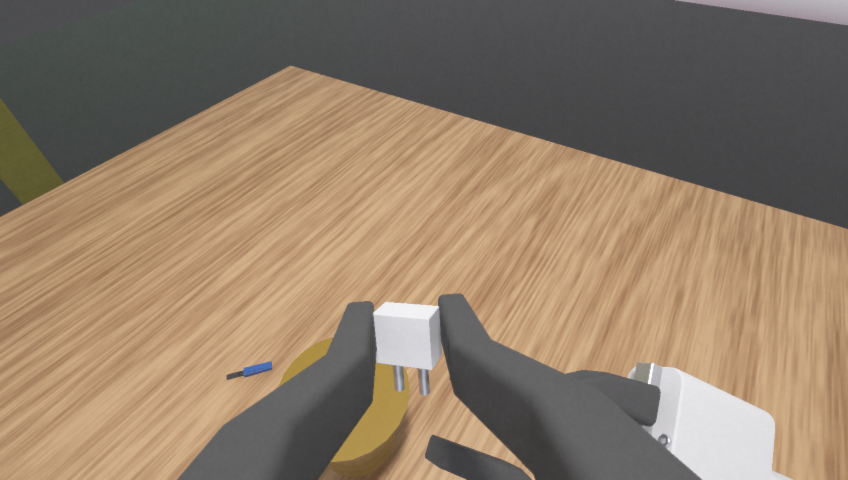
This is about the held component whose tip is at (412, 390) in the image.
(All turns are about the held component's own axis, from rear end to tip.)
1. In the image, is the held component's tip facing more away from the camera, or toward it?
away

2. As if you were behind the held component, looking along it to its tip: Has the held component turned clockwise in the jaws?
yes

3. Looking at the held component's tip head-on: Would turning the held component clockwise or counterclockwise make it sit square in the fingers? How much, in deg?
clockwise, 24°

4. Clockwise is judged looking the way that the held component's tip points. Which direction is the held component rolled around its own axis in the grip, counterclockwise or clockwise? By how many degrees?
clockwise, 24°
